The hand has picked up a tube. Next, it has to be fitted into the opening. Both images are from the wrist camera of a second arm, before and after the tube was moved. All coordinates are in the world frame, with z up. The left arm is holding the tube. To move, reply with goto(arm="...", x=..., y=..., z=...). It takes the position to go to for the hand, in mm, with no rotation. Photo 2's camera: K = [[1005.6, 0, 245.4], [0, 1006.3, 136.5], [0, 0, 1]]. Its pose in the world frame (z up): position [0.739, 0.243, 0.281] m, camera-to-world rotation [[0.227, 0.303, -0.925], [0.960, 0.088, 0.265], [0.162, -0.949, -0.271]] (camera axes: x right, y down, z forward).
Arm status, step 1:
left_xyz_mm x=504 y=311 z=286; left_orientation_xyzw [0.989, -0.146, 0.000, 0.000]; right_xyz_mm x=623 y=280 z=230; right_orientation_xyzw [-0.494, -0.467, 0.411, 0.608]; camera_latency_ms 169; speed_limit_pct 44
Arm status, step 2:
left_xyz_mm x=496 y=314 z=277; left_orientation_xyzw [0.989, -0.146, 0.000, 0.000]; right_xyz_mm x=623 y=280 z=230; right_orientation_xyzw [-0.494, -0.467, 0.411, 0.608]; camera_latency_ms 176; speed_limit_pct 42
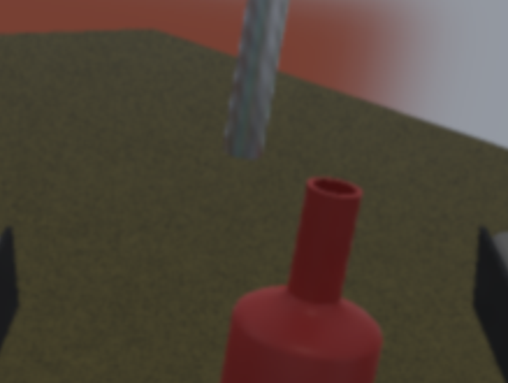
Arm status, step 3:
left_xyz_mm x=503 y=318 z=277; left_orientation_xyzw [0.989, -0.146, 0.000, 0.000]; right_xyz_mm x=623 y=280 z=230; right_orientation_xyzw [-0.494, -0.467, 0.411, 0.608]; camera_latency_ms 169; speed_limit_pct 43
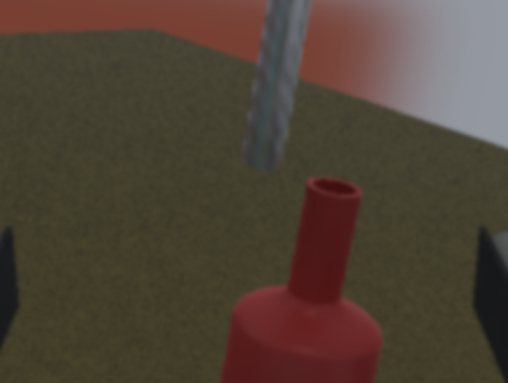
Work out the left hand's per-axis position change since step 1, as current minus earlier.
x=-1 y=7 z=-9
